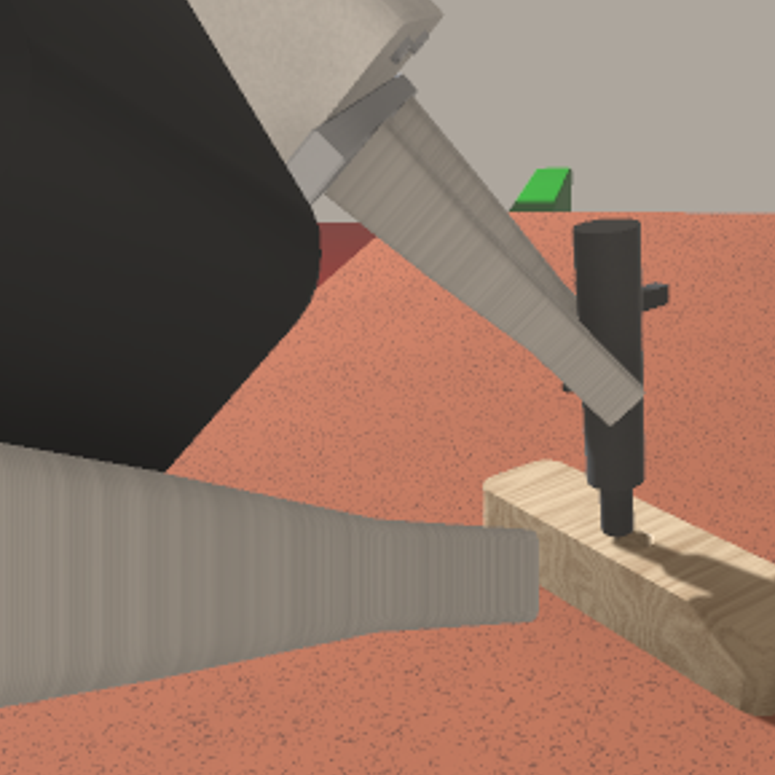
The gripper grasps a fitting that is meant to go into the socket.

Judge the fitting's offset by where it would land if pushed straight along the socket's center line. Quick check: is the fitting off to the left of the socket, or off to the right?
It's off to the left.
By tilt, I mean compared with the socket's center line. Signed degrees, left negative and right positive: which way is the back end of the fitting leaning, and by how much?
-4.0°
